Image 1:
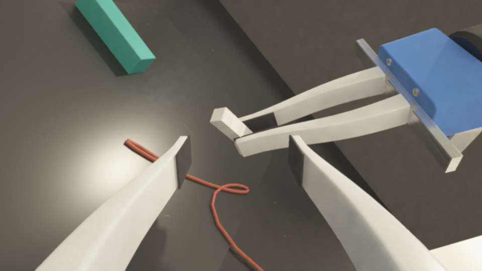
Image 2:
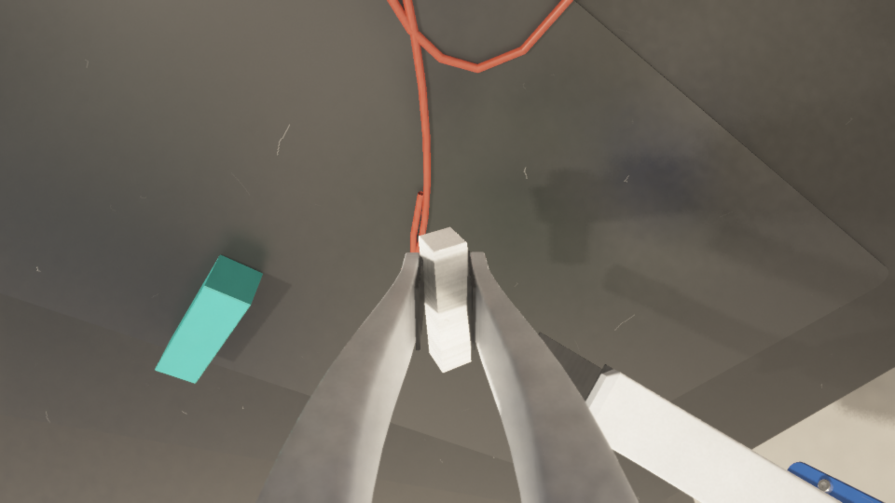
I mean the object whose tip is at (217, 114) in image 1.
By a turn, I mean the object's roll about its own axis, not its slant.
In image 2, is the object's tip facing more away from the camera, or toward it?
Away
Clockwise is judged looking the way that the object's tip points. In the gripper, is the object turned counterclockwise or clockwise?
Counterclockwise
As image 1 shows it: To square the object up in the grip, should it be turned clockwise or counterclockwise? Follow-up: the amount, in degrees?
Counterclockwise, 26 degrees
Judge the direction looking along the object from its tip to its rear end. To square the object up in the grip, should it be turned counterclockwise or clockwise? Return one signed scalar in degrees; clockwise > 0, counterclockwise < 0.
-26
